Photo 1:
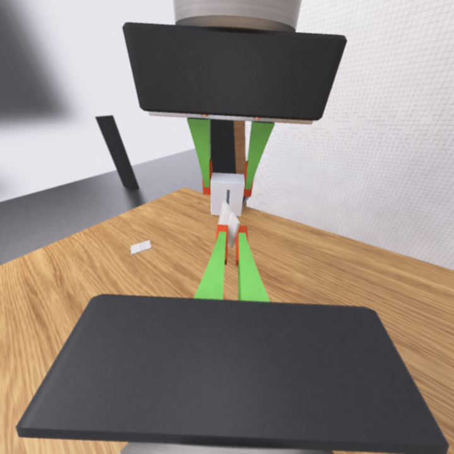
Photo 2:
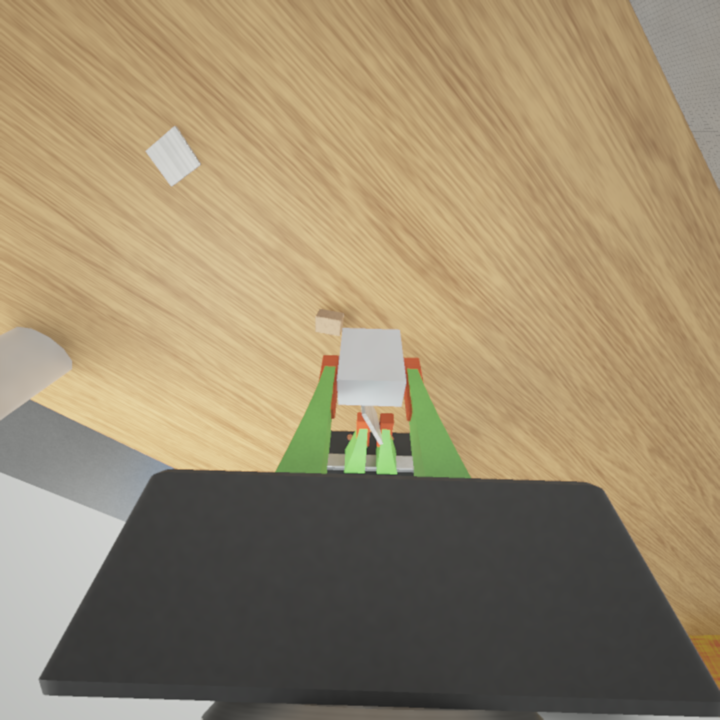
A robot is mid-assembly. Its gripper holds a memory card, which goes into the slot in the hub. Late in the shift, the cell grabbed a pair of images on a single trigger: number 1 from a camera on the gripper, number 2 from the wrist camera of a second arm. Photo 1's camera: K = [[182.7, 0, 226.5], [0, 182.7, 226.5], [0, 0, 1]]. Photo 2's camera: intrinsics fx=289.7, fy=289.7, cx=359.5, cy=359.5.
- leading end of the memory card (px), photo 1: [221, 212]
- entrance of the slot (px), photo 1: [227, 201]
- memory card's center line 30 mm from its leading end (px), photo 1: [234, 234]
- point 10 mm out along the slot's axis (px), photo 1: [227, 207]
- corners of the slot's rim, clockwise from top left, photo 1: [226, 189], [229, 189], [228, 212], [225, 211]
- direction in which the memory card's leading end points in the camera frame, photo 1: [-0.34, -0.61, 0.72]
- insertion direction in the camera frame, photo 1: [0.03, -0.64, 0.76]
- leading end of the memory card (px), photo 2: [361, 397]
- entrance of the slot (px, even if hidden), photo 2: [371, 376]
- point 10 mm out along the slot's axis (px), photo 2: [370, 388]
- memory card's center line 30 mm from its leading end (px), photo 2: [377, 426]
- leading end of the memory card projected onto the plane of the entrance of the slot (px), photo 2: [361, 376]
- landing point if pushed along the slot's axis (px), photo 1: [222, 201]
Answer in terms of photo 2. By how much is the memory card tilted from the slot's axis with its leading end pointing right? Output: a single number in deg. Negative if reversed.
-21
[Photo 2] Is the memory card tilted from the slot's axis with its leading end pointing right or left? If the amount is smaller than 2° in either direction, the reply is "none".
left
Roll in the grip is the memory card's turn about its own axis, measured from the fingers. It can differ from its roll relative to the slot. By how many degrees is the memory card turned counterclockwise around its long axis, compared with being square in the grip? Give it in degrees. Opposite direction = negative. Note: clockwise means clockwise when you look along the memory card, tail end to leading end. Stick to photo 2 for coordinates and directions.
-8
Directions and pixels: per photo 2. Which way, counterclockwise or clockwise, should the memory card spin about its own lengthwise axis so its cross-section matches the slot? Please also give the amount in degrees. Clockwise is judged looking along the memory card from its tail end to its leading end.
counterclockwise, 9°
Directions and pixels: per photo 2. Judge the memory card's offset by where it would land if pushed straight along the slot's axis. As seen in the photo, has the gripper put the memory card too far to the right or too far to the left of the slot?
It has put it too far to the left.
